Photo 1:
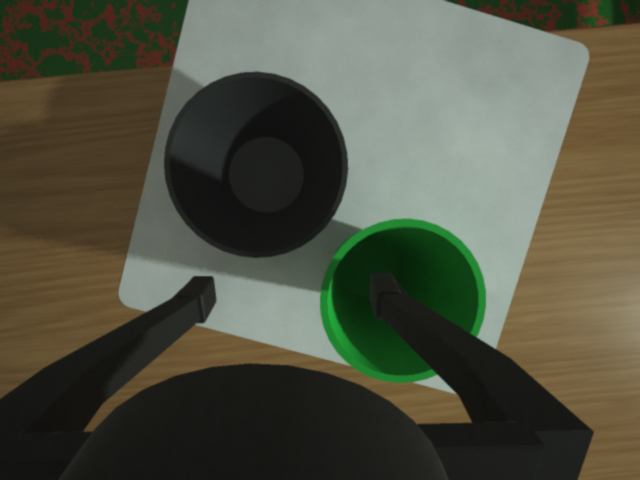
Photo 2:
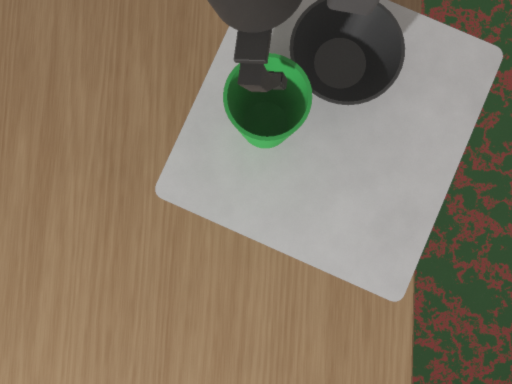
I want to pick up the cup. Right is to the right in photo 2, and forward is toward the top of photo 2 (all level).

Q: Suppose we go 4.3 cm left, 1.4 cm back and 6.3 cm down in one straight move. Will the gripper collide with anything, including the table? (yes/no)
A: yes
